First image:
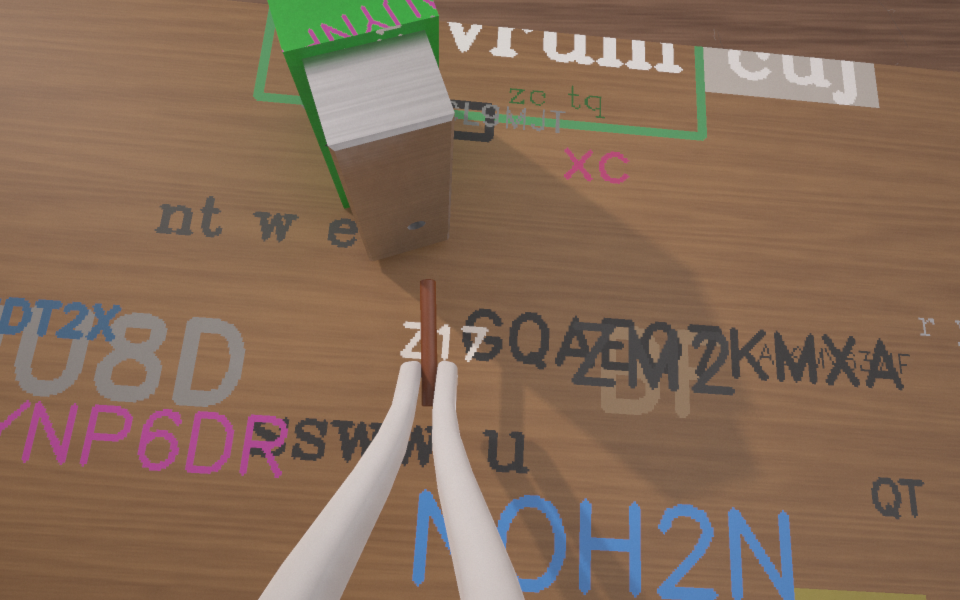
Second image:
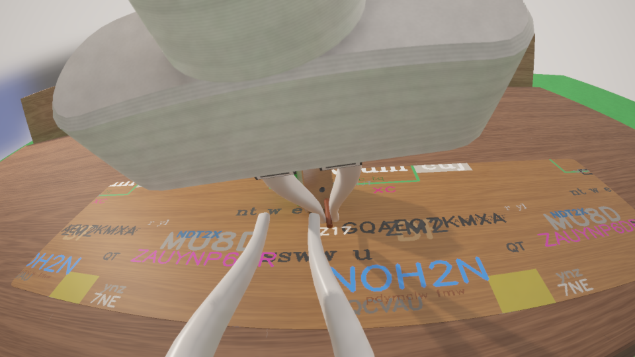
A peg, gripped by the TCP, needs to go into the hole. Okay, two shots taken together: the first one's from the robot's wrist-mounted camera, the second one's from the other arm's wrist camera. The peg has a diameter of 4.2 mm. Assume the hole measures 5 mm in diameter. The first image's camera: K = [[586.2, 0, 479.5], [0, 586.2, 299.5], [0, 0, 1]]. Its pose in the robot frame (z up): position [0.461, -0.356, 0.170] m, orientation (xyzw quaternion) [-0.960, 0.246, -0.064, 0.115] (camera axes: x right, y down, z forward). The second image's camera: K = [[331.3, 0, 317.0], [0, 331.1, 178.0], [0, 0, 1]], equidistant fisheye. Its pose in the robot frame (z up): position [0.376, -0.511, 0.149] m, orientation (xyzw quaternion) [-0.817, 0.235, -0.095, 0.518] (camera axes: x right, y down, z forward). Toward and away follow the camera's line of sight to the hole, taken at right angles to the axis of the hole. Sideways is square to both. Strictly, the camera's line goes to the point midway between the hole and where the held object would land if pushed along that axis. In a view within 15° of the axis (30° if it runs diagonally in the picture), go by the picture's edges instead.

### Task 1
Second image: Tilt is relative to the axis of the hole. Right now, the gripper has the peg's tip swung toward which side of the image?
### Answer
Right
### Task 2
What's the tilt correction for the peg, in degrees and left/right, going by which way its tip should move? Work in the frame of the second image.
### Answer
16° left
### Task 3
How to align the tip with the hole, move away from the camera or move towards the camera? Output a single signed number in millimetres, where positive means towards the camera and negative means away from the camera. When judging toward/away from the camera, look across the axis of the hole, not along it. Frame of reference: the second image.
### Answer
0
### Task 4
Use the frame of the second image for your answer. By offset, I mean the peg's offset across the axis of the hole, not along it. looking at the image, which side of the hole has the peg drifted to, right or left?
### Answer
left
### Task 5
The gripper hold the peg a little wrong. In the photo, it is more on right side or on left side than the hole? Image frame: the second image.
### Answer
Left side
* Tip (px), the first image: [427, 280]
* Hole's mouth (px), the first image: [416, 225]
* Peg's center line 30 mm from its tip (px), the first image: [429, 395]
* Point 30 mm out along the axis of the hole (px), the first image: [450, 329]
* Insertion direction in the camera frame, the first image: [-0.32, -0.92, 0.22]
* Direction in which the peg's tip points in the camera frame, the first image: [-0.03, -0.98, 0.19]
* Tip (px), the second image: [326, 200]
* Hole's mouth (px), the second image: [322, 189]
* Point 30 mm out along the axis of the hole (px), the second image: [335, 207]
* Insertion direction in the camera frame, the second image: [-0.31, -0.40, 0.86]
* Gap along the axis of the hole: 15 mm
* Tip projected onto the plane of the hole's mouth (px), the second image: [320, 191]
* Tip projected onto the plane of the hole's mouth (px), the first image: [411, 229]
